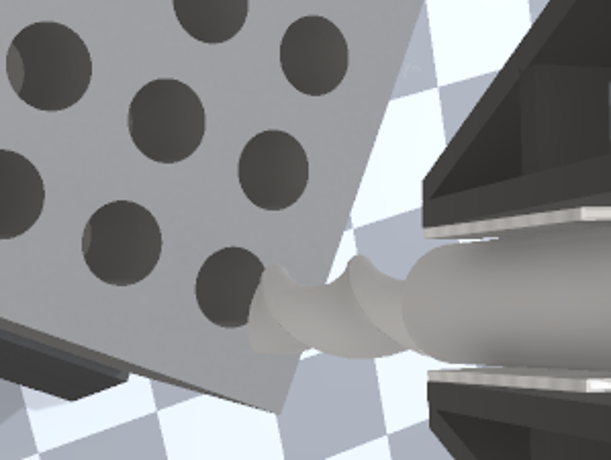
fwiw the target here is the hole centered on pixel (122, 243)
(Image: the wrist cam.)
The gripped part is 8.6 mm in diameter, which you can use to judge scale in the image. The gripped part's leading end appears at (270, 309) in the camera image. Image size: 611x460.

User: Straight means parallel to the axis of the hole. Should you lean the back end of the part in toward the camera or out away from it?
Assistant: away
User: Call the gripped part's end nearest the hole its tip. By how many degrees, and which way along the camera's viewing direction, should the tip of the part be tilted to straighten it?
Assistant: 12° toward the camera
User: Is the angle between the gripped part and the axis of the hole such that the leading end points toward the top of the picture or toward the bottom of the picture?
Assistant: down
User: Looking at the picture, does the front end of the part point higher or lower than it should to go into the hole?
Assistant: lower
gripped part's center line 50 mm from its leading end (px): (506, 302)
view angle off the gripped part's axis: 18°
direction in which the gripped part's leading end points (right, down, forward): [-0.46, 0.01, 0.89]
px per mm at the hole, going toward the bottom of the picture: 9.3
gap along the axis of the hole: 28 mm
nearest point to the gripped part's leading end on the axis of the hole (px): (252, 261)
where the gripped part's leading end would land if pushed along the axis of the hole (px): (139, 285)
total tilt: 13°
